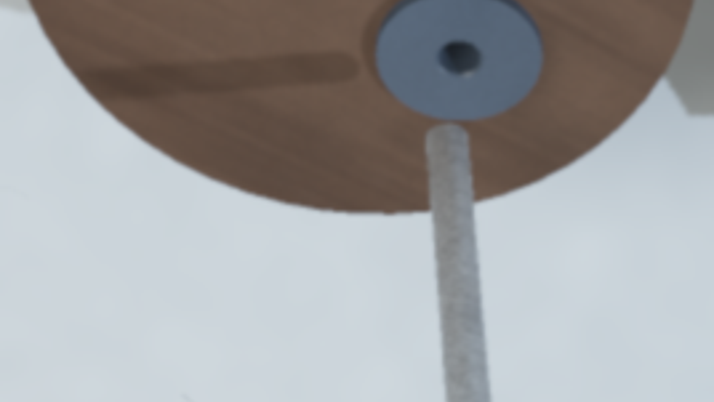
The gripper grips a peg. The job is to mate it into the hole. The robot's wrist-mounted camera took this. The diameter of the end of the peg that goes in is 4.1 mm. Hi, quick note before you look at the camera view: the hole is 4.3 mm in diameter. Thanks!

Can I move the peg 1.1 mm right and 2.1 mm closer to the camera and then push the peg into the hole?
No. Tilt the peg's rear end 5 deg left and 4 deg closer to the camera, pivoting on its leading end. Then make that move, and push it straight in.
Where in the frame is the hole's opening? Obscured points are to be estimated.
(459, 59)
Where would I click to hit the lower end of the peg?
(446, 138)
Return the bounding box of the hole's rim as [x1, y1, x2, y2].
[437, 42, 480, 75]
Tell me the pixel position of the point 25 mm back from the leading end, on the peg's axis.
(464, 349)
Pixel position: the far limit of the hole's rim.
(458, 75)
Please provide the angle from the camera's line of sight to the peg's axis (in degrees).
49 deg
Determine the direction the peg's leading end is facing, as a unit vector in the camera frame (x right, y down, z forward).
[-0.08, -0.88, 0.47]
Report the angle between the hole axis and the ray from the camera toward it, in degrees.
42 deg
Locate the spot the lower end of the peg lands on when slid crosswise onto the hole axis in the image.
(458, 122)
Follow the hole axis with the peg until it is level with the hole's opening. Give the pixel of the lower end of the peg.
(447, 75)
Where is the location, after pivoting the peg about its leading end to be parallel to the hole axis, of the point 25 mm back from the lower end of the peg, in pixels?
(442, 338)
